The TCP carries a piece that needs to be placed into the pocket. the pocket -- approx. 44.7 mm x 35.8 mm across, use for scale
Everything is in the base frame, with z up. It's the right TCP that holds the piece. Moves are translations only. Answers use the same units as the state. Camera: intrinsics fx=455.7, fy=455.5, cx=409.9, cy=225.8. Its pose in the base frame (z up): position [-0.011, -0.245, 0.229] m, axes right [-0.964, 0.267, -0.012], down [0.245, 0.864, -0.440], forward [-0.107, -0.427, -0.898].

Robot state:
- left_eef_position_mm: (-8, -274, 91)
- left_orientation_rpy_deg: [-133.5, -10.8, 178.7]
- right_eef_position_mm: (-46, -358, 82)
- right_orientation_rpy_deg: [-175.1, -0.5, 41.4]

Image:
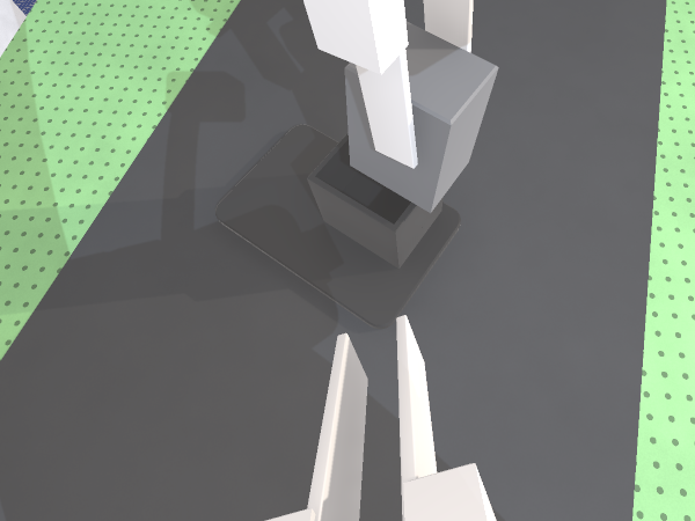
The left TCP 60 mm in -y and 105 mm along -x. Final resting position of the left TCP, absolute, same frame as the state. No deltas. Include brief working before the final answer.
Now at (-8, -274, 91)
Move by (-105, -60, 0)
x: -8 - 105 = -113
y: -274 - 60 = -334
z: 91 + 0 = 91
=> (-113, -334, 91)

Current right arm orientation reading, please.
[-175.1, -0.5, 41.4]

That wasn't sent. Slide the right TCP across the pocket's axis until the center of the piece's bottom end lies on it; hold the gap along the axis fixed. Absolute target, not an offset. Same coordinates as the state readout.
(-31, -361, 82)
